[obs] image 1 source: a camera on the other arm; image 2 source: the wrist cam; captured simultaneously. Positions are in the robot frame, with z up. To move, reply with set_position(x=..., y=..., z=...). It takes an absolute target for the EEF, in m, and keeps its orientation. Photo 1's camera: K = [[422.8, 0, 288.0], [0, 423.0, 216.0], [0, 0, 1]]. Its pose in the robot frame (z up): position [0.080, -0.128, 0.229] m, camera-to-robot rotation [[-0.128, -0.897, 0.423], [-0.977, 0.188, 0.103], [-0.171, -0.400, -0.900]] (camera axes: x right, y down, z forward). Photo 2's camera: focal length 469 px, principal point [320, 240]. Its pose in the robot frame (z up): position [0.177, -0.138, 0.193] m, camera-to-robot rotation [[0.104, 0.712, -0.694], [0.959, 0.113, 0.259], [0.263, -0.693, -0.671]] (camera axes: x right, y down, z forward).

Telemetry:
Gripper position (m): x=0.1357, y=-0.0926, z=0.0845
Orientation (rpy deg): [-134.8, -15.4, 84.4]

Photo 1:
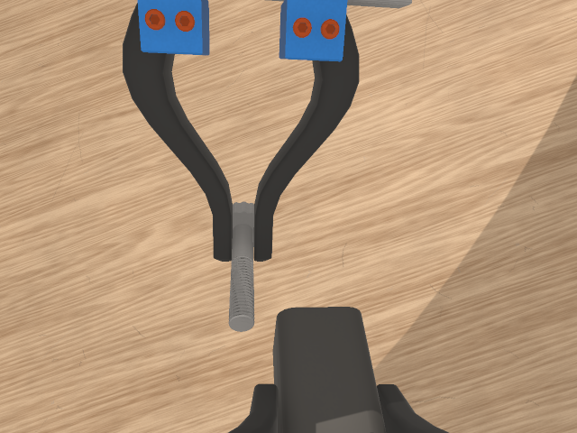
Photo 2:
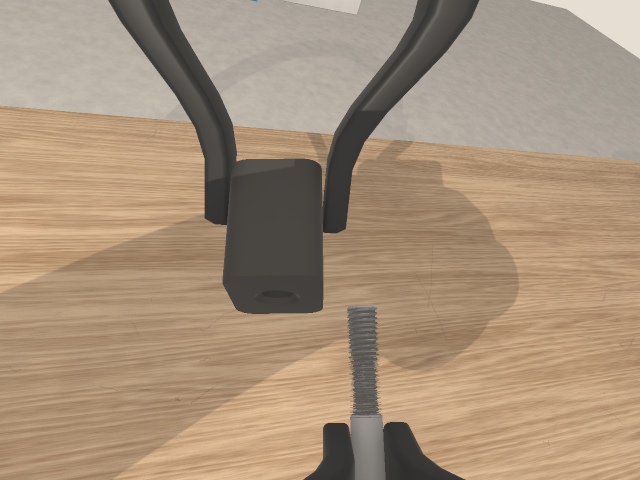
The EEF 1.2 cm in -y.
set_position(x=0.1357, y=-0.1046, z=0.0845)
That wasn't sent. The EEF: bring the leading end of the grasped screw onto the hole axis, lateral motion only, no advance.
set_position(x=0.1330, y=-0.1132, z=0.0768)
